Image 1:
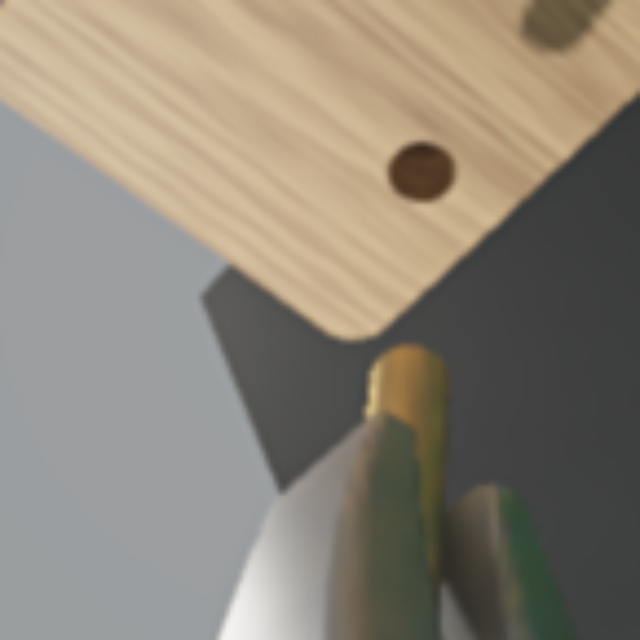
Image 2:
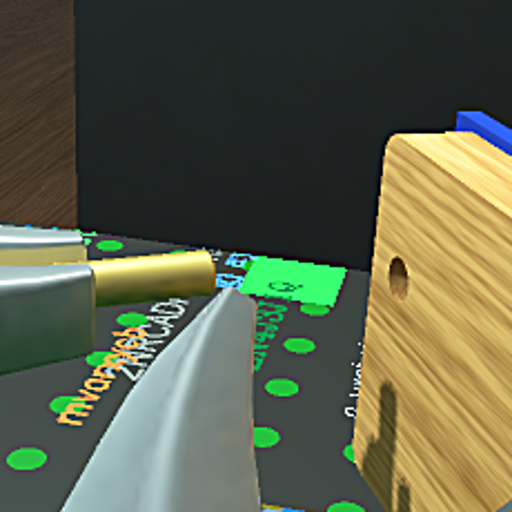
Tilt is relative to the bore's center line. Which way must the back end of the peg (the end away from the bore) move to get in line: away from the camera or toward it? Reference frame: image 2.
Away from the camera

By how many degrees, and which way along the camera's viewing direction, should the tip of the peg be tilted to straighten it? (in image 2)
3° toward the camera

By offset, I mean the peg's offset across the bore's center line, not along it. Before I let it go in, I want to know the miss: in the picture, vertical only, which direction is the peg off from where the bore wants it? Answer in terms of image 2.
Up

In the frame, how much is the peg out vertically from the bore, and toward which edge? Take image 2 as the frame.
4.3 mm, toward the top edge

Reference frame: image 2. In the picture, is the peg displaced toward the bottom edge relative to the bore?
No
